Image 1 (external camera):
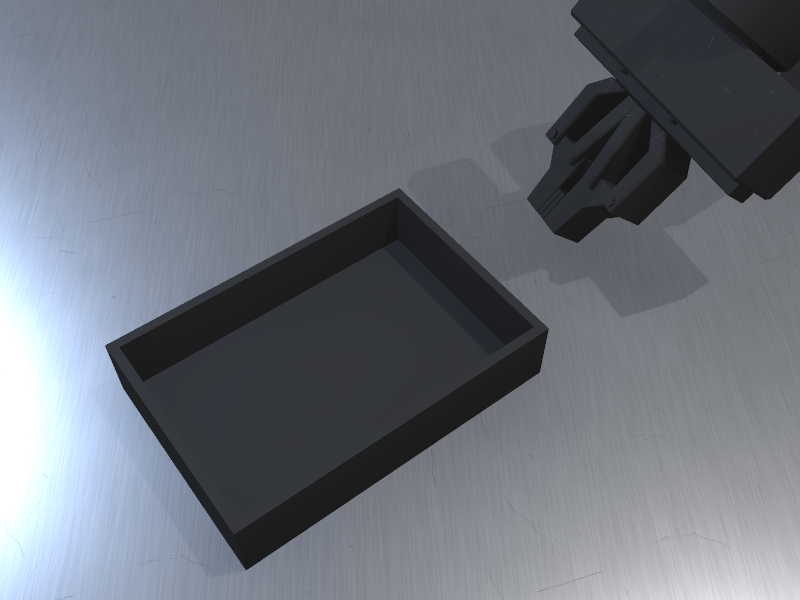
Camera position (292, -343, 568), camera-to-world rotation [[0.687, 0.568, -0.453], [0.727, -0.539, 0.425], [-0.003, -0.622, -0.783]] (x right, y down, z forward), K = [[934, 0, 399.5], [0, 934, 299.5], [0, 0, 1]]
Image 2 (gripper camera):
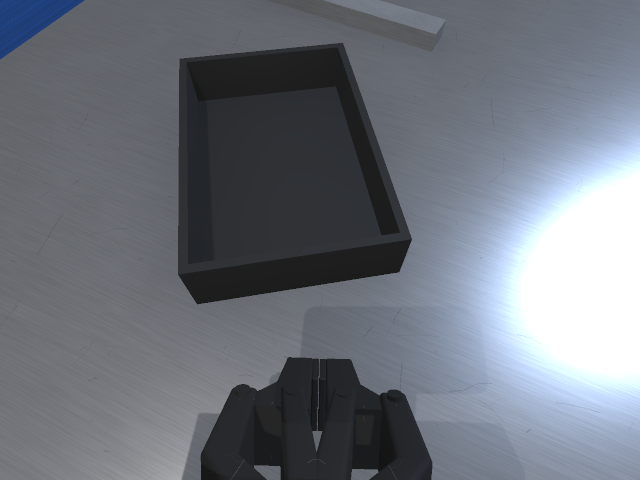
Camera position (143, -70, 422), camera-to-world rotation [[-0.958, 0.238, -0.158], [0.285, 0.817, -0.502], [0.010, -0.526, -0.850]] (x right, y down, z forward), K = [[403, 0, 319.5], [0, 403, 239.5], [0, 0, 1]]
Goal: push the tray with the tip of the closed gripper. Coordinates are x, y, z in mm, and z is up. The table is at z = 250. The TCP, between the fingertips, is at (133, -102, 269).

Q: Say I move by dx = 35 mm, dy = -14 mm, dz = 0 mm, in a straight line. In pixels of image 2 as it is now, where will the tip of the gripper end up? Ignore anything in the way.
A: (217, 373)

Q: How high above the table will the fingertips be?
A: 20 mm

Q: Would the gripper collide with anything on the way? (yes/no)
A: no
